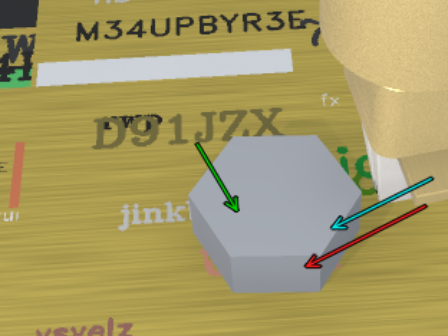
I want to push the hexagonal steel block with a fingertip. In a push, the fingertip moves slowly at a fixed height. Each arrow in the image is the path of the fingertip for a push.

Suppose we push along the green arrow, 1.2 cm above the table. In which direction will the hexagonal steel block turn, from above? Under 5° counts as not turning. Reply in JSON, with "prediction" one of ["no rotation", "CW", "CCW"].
{"prediction": "CCW"}

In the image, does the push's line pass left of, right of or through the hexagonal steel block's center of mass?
Left of it

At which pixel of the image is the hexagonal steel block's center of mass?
(275, 212)

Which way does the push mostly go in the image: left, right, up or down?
down
